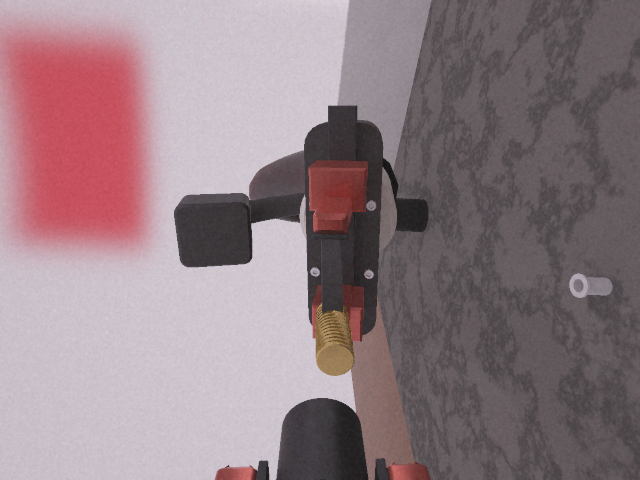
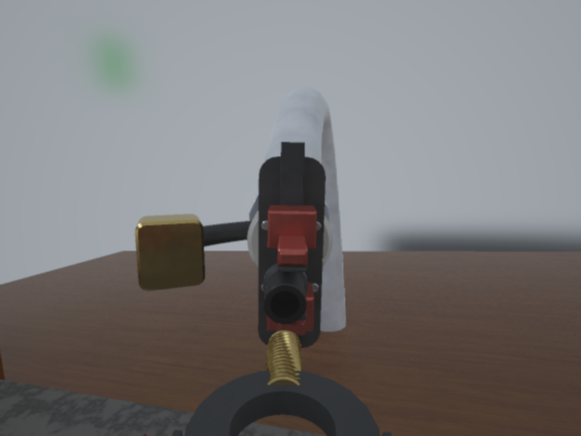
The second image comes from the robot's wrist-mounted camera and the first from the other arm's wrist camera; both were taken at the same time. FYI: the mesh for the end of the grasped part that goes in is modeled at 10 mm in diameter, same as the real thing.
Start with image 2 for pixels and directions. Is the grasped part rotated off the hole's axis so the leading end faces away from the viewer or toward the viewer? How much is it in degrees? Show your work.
If it were straight, the grasped part would be seen about 30° from end-on
It's seen about 30° from end-on
Its tail end leans 30 - 30 = 0°
=> 0°
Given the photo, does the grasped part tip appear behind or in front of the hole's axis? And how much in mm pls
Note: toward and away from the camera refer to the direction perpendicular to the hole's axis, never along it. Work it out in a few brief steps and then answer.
Image 2: leading end at (284, 345), hole at (285, 304)
Image 1: leading end at (335, 360), hole at (321, 428)
Let g be the gap along the axis, d the offset away from image 2's camera, and s the offset to the right in image 2
s ≈ -0.1 mm
In image 2 it looks 11.7 mm out along the axis: 0.4 g + 0.92 d = 11.7
In image 1 it looks 14.9 mm out along the axis: 0.72 g - 0.7 s = 14.9
Solving: g = 20.6 mm, d = 3.8 mm
=> Behind, 3.8 mm
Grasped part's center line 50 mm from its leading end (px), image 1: (329, 275)
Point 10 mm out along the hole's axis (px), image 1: (320, 391)
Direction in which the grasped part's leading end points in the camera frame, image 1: [0.01, 0.33, -0.94]
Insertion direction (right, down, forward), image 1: [0.01, 0.33, -0.94]
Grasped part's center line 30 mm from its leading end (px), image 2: (283, 419)
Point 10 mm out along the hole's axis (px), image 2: (284, 317)
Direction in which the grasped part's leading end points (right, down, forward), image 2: [-0.01, -0.17, 0.99]
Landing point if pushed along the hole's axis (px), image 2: (284, 314)
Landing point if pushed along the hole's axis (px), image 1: (340, 427)
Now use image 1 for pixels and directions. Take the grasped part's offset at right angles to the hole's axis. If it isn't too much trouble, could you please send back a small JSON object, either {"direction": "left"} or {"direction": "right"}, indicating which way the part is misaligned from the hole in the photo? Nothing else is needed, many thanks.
{"direction": "right"}
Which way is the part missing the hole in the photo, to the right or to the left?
It's missing it to the right.
